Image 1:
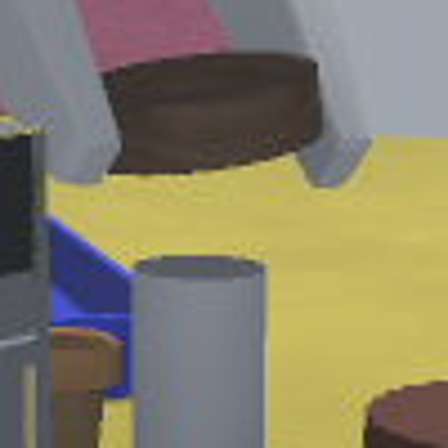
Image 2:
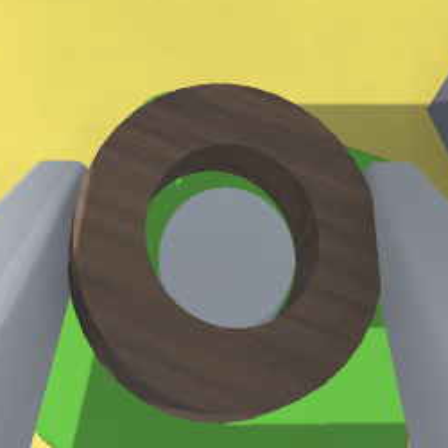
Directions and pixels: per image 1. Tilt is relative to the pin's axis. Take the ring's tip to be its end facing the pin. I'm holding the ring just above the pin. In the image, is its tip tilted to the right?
Yes
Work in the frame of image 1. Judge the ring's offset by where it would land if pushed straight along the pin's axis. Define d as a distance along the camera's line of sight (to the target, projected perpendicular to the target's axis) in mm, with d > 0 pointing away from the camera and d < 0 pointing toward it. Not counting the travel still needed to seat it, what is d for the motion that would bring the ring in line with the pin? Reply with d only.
-5.2
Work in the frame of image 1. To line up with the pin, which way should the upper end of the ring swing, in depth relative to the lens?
Away from the lens
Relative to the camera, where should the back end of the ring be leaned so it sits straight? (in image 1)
Away from the camera
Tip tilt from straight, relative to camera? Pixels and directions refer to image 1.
5° away from the camera.
